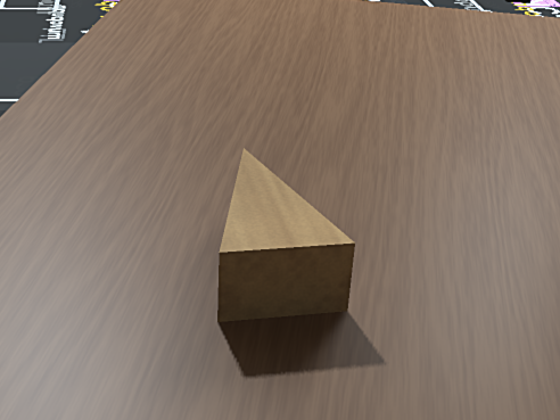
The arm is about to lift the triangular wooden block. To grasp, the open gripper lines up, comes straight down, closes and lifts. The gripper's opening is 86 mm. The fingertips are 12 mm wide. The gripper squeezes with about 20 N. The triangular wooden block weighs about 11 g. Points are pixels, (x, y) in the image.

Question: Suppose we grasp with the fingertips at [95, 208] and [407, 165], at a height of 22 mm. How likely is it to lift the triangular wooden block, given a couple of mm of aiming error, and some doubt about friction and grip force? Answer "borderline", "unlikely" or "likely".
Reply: unlikely
